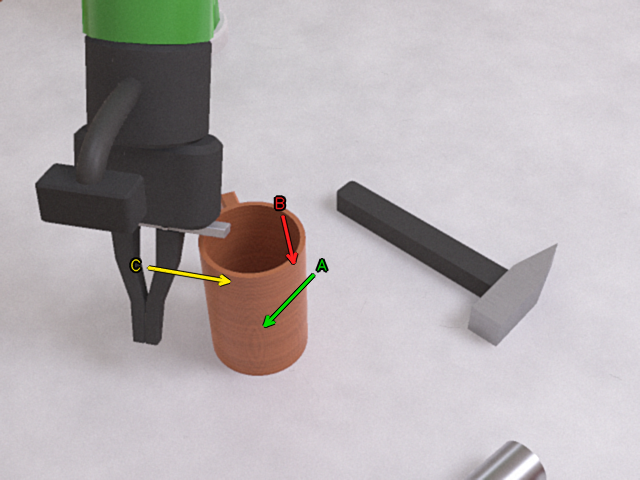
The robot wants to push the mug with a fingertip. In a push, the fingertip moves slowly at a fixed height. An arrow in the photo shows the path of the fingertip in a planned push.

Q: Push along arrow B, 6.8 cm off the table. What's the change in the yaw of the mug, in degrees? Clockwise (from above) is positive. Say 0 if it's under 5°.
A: 27
